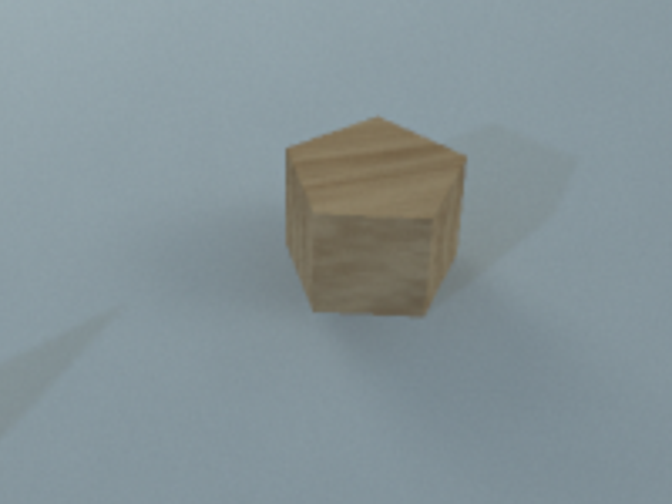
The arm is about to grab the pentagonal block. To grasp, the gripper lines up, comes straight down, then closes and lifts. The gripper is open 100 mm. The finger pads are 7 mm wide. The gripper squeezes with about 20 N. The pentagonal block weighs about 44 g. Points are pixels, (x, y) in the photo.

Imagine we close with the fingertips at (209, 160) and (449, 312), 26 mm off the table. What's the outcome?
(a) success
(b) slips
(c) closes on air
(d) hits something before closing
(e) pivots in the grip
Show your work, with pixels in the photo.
Way in: clear.
The fingers overlap it by 11 mm from their tips.
They meet a corner or a slope.
That's too steep for friction to hold.
Answer: b
